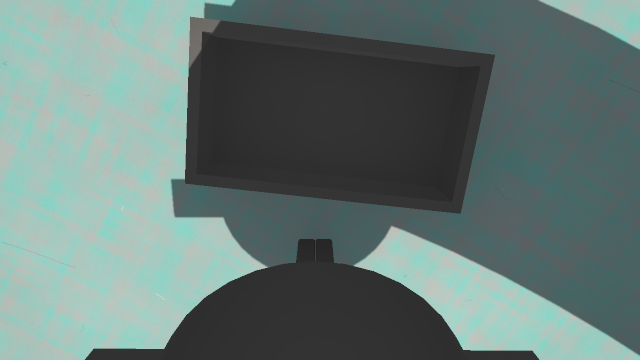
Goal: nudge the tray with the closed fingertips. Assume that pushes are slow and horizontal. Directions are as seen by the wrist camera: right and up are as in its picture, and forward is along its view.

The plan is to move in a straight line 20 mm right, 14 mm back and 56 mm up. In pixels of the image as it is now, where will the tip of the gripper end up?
(367, 117)

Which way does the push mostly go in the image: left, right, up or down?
up

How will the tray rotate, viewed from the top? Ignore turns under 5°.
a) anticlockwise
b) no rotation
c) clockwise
a

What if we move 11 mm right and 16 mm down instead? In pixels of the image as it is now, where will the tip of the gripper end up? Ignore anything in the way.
(342, 294)

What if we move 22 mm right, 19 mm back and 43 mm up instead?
(373, 150)
